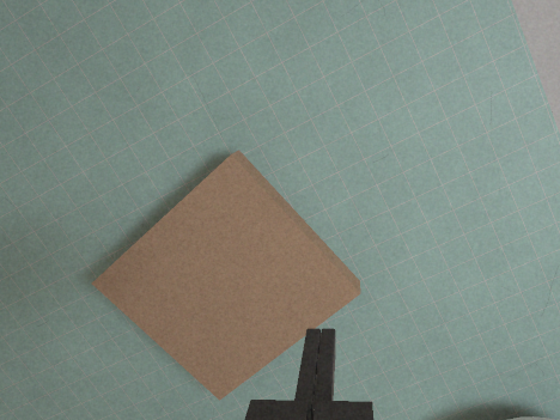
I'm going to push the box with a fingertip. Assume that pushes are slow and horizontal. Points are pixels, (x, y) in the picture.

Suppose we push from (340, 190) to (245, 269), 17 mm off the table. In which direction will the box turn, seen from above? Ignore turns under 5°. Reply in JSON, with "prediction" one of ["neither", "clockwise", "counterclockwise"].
{"prediction": "neither"}
